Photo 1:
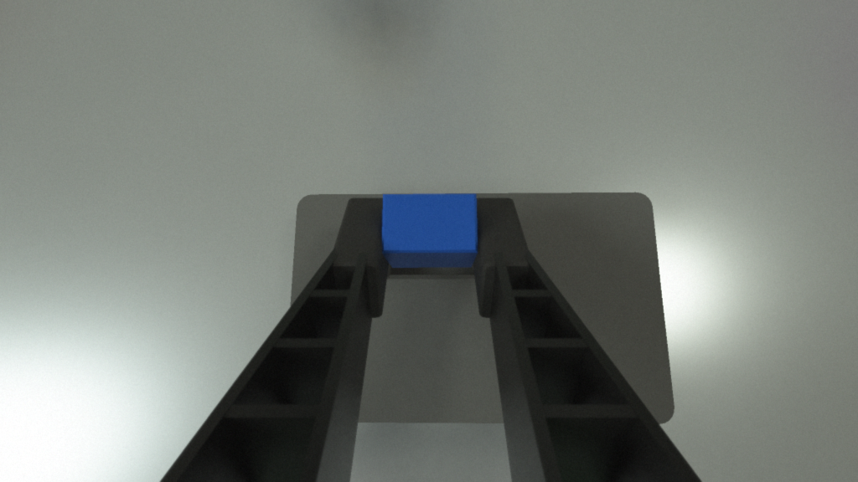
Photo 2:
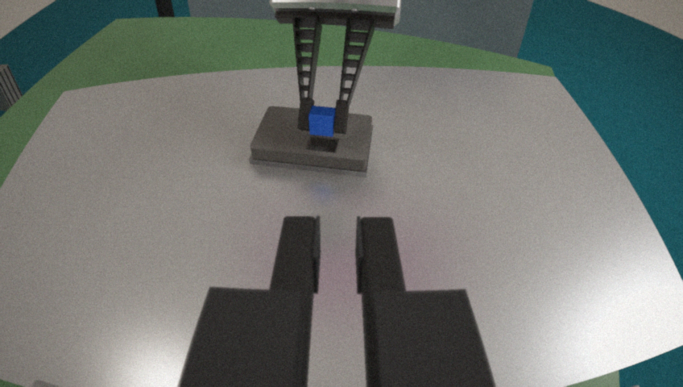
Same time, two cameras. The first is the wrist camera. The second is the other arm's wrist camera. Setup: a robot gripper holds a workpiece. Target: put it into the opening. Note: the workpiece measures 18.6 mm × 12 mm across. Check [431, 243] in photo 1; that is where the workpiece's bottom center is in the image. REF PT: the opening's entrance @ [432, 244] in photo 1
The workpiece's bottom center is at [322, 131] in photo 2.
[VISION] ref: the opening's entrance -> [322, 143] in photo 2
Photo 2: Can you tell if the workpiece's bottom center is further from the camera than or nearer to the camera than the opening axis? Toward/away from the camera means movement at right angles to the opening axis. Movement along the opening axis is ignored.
Further
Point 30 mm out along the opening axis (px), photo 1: [429, 215]
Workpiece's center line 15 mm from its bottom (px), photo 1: [430, 228]
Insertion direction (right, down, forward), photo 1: [0.02, 0.21, 0.98]
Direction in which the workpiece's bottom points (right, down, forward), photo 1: [0.02, 0.21, 0.98]
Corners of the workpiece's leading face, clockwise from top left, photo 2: [313, 125], [334, 128], [332, 136], [310, 134]
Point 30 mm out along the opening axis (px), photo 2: [322, 114]
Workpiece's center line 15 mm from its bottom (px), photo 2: [322, 116]
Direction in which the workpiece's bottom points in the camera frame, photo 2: [-0.02, 0.66, 0.75]
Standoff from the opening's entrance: 11.6 mm
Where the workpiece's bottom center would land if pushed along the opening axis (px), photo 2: [322, 142]
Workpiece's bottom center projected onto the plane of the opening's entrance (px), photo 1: [432, 251]
